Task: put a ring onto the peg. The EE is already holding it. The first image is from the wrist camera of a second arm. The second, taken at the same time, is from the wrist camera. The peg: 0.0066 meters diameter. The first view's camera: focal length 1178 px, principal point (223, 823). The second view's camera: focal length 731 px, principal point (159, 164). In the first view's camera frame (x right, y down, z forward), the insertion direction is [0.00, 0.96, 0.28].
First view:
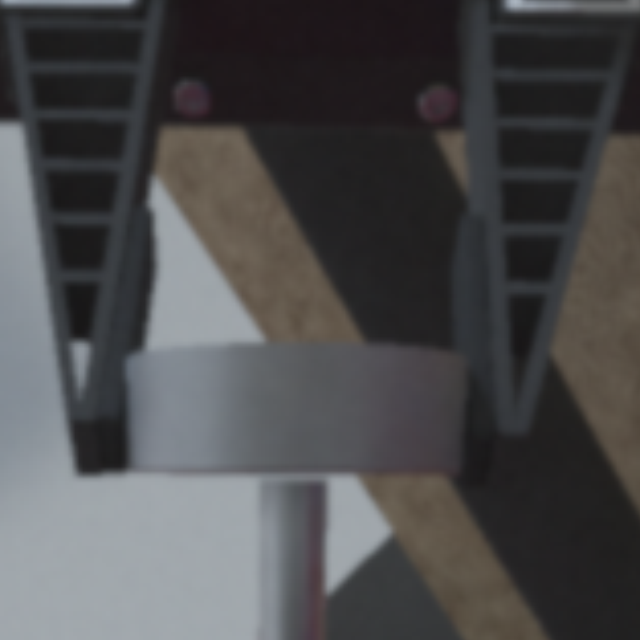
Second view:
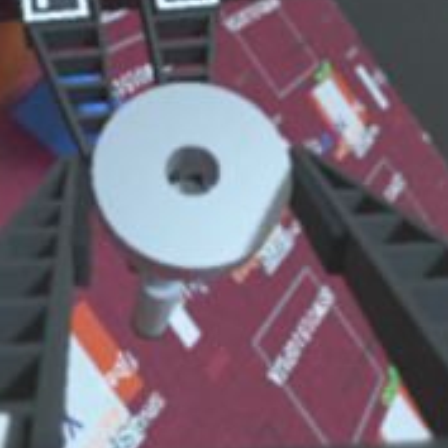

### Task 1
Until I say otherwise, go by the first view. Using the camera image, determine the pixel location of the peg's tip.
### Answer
(293, 479)

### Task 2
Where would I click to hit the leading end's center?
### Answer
(293, 474)

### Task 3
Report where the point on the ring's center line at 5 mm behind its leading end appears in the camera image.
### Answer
(295, 418)

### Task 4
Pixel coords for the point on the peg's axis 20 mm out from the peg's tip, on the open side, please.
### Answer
(298, 249)

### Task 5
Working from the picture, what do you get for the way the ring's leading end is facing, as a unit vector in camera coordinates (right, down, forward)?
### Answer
[-0.01, 0.96, 0.28]

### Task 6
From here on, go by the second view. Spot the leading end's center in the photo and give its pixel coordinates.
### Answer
(186, 193)

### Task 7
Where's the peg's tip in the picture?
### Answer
(186, 198)

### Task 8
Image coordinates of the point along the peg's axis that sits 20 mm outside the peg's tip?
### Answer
(201, 149)

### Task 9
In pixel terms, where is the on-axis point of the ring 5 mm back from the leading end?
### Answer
(189, 182)

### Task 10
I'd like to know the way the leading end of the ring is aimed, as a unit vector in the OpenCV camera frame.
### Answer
[-0.07, 0.39, 0.92]

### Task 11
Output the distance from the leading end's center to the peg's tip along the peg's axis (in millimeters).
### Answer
0.5

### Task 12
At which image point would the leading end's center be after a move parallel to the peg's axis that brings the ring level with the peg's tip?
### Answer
(186, 194)

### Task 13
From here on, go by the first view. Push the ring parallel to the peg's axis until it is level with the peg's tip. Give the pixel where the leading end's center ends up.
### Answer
(293, 479)
